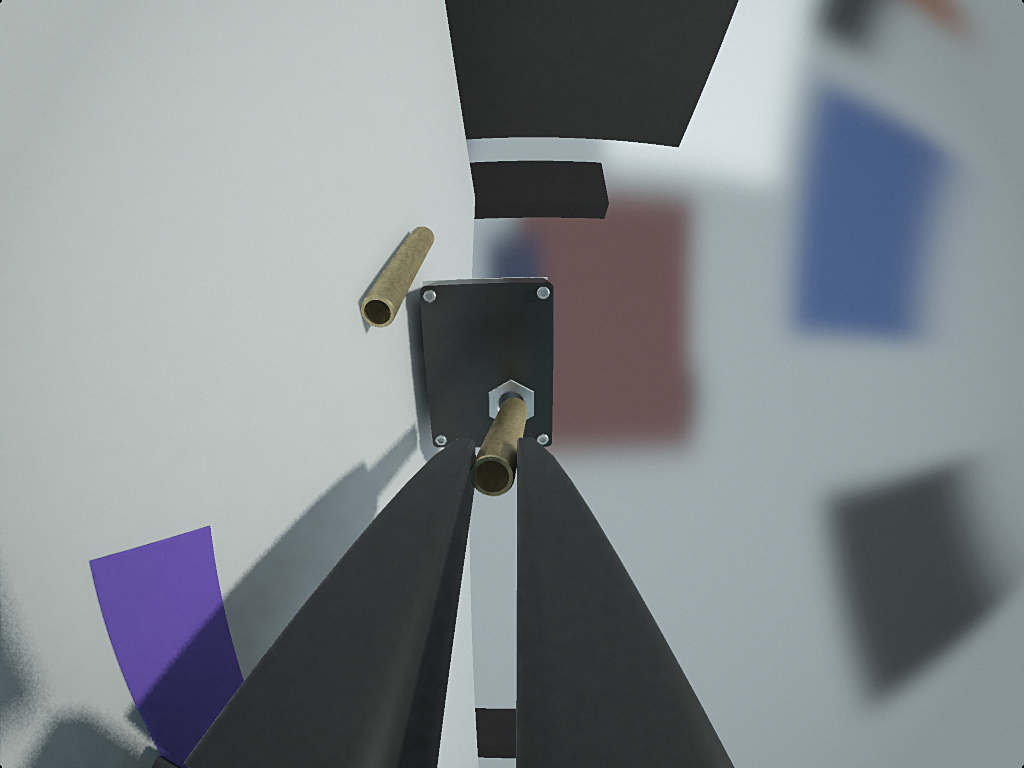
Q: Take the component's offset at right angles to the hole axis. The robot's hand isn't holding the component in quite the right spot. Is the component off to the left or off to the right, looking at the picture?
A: It's off to the right.

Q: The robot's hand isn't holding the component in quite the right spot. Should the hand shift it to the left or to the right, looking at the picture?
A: It should shift it to the left.

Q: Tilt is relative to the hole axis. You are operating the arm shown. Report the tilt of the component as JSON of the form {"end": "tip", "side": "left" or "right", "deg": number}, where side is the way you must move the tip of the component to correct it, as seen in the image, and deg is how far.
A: {"end": "tip", "side": "left", "deg": 4}

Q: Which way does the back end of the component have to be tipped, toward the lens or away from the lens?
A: Away from the lens

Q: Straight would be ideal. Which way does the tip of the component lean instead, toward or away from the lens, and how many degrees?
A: Away from the lens, 9°

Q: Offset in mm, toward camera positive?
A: 2.8 mm

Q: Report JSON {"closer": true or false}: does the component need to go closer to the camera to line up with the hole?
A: {"closer": false}
